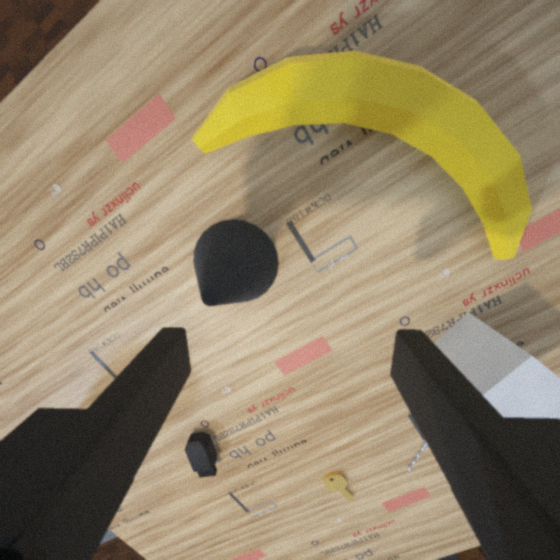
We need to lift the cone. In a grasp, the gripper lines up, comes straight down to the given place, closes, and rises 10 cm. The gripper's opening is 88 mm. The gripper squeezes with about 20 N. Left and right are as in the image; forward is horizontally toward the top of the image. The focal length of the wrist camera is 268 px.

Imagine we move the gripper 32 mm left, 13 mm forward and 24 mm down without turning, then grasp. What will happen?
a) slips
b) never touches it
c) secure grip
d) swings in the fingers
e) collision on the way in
c

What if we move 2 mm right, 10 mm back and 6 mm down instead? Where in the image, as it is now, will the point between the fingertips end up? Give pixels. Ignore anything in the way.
(294, 363)

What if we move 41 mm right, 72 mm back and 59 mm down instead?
(346, 393)
